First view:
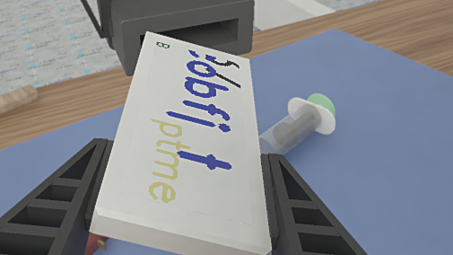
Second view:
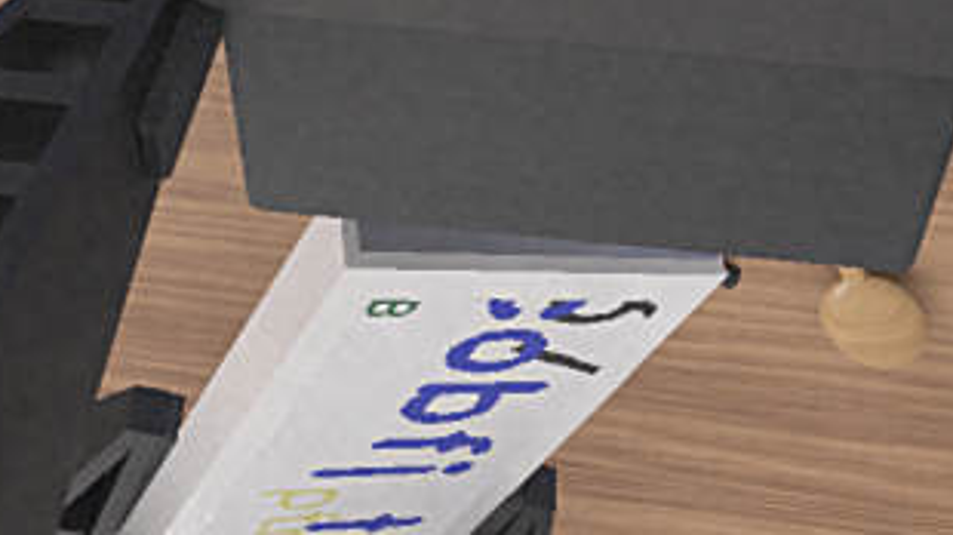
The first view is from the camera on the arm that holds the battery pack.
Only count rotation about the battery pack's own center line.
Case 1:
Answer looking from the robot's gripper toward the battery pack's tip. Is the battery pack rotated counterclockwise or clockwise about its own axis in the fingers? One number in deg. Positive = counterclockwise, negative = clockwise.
-12

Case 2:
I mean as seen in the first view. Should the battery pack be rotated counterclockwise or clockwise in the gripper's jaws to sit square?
Counterclockwise

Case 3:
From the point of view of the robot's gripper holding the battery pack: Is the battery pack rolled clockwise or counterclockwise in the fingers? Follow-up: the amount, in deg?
Clockwise, 12°
